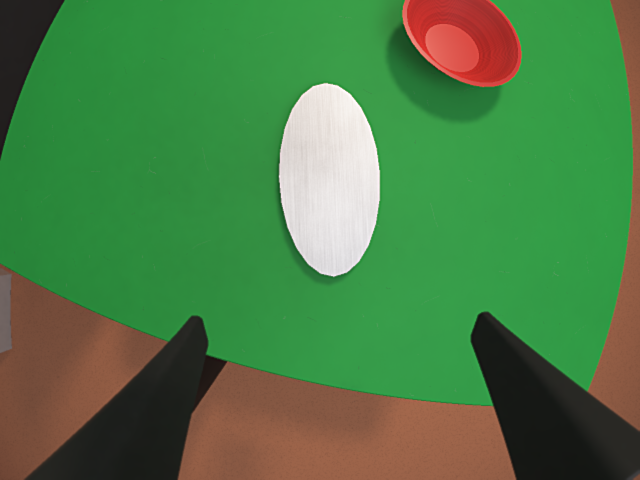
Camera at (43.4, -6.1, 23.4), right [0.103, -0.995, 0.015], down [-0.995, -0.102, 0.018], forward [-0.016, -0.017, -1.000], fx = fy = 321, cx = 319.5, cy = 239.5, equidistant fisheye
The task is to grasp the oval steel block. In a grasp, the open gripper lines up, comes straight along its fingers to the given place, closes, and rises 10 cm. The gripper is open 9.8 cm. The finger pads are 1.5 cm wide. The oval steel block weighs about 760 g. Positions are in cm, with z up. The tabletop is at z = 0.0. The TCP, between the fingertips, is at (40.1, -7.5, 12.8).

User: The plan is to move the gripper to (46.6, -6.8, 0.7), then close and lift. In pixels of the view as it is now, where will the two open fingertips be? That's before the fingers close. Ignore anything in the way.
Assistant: (261, 189) and (396, 190)

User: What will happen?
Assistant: It's held firmly, and lifts cleanly.

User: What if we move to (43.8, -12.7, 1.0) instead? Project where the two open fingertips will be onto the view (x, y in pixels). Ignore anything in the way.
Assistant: (339, 237) and (467, 238)

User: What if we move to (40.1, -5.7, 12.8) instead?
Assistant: (162, 322) and (432, 324)
